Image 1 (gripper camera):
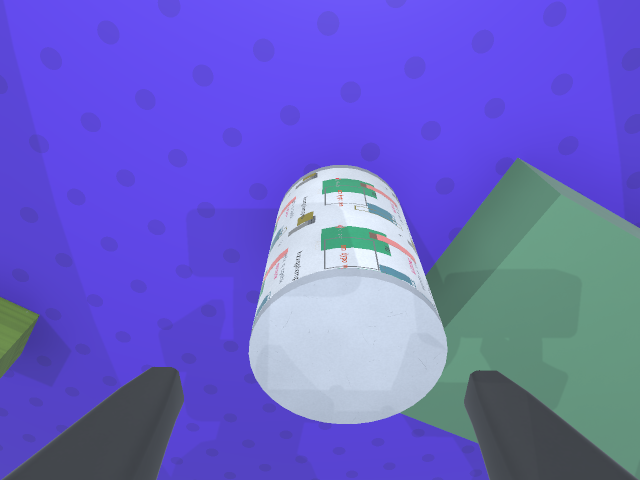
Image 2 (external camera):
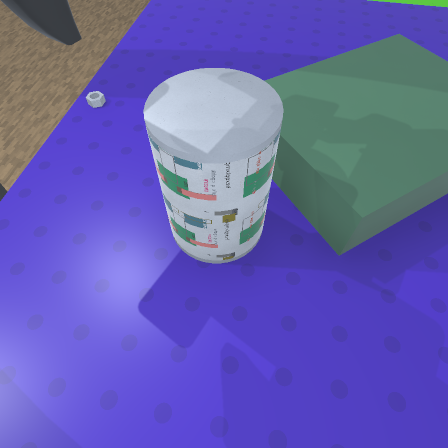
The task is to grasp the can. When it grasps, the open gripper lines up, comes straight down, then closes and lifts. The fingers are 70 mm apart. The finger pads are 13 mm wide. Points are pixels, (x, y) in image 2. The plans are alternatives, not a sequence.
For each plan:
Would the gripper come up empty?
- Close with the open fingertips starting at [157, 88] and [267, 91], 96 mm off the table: Yes
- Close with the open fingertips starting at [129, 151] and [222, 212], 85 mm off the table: Yes
